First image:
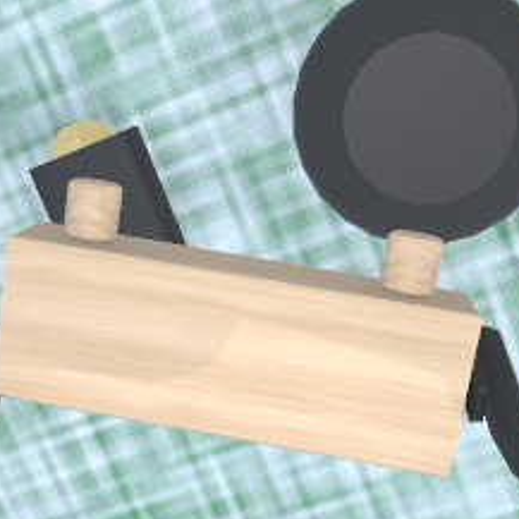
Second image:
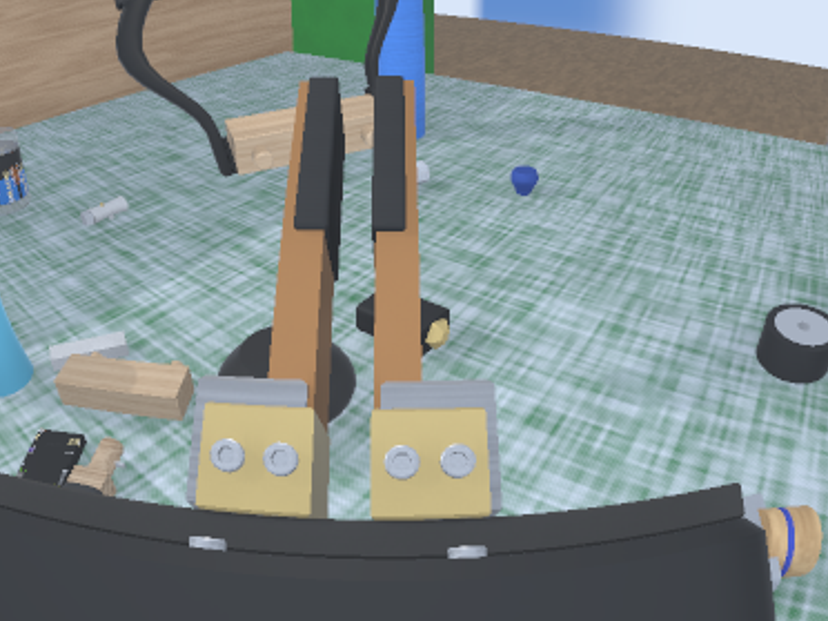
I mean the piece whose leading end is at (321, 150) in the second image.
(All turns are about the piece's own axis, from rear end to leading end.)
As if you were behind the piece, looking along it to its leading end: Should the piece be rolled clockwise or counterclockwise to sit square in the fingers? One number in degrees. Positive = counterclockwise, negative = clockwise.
-5.4
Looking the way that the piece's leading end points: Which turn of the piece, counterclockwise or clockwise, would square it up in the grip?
Clockwise
